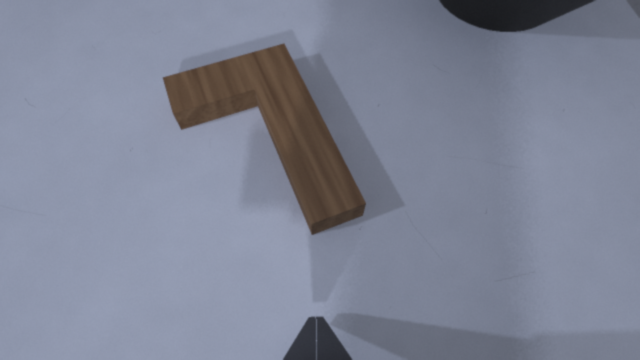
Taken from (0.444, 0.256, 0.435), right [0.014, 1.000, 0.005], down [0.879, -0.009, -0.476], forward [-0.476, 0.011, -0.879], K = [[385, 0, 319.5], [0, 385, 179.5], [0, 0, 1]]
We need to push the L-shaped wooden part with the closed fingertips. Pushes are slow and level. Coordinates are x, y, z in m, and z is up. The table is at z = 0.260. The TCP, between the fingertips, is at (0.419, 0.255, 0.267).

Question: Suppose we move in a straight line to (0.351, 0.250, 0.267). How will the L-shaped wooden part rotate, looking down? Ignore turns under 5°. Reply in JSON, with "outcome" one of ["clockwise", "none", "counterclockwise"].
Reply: {"outcome": "counterclockwise"}

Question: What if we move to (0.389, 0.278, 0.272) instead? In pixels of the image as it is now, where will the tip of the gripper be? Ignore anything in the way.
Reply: (367, 246)

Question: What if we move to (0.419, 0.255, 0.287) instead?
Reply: (315, 312)
